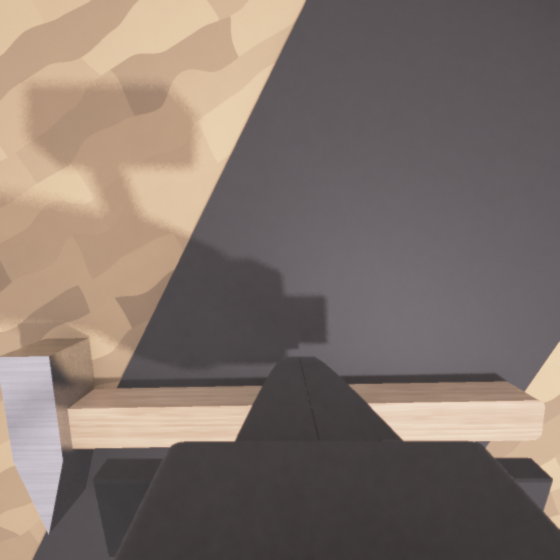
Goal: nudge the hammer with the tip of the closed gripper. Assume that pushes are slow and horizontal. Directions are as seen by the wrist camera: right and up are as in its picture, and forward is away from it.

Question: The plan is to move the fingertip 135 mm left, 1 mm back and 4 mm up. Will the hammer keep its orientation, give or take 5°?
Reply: No.
